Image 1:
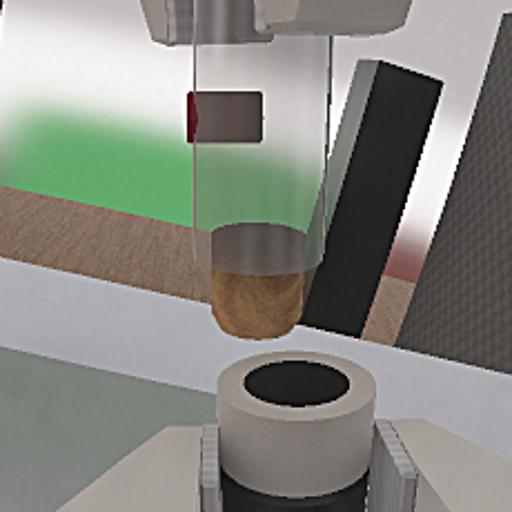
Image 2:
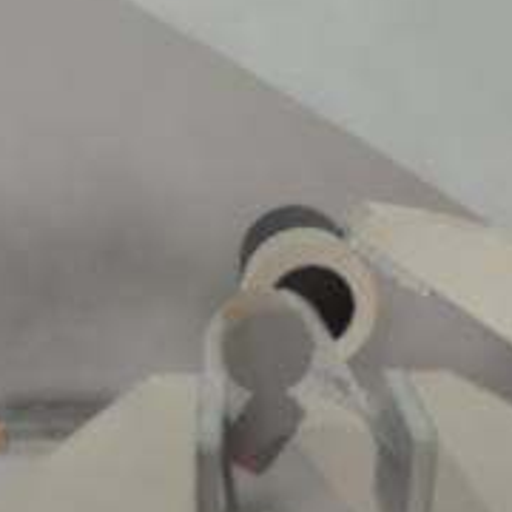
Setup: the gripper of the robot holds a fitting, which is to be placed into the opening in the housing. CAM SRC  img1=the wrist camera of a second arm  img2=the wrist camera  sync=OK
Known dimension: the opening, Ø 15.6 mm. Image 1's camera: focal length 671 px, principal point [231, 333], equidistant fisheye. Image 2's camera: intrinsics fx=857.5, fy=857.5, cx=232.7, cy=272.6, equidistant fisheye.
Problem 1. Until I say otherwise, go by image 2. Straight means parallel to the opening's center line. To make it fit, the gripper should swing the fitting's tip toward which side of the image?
Right
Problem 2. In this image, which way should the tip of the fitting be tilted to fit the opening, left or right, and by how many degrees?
Right, 3 degrees
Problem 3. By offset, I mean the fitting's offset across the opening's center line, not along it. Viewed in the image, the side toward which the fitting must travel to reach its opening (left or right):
Right
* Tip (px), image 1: [256, 324]
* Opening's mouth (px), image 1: [296, 382]
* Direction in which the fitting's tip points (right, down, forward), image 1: [-0.01, 0.91, 0.41]
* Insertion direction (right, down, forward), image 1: [0.02, 0.93, 0.37]
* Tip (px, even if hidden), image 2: [258, 323]
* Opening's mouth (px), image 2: [311, 308]
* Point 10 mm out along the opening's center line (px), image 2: [317, 326]
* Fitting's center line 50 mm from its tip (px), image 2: [305, 465]
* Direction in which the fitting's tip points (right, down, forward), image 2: [-0.08, -0.27, 0.96]
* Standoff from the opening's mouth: 6.2 mm
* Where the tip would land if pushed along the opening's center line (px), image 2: [256, 311]
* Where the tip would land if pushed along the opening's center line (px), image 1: [256, 361]
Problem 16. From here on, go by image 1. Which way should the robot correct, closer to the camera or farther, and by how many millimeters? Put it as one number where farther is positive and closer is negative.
-7.3 mm
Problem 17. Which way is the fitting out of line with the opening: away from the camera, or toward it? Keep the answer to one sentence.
It is out of line away from the camera.
